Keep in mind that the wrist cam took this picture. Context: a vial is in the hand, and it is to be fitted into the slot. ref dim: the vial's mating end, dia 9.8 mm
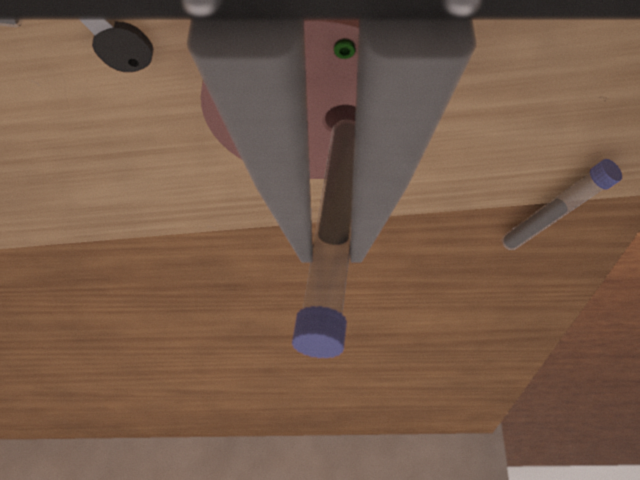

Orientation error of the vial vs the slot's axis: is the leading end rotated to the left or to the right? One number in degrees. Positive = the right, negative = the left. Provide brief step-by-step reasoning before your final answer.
Leading end at [348, 130]
50 mm back along its center line: [329, 266]
If it were straight, that would be at [350, 277]
The difference has a component of 21.5 px to the left
At about 3.88 px/mm, that's 21.5 / 3.88 = 5.5 mm
Its back end leans asin(5.5 / 50) = 6° that way, so its leading end points to the right
Final answer: +6
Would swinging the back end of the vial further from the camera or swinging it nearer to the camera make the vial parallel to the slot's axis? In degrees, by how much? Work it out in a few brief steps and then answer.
Leading end at [348, 130]
50 mm back along its center line: [329, 266]
If it were straight, that would be at [350, 277]
The difference has a component of 9.1 px nearer to the camera
At about 1.81 px/mm, that's 9.1 / 1.81 = 5.0 mm
Its back end leans asin(5.0 / 50) = 6° that way, so its leading end points further from the camera
Final answer: further, 6°
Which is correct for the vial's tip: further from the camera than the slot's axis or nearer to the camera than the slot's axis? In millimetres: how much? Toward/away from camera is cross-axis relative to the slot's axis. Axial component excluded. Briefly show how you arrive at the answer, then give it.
Leading end at [348, 130], slot at [345, 120]
Gap along the axis ≈ 17.3 mm
Pushed straight in, it lands at [347, 88]
Its miss has a component of 31.6 px nearer to the camera
Scale that way ≈ 2.14 px/mm
Offset = 31.6 / 2.14 = 14.8 mm
Final answer: nearer, 14.8 mm
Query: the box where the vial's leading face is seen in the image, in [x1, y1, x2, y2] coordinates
[333, 119, 362, 141]
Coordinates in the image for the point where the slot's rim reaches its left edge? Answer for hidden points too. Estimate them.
[324, 120]
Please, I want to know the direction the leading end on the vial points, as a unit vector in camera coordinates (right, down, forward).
[0.11, -0.80, 0.59]
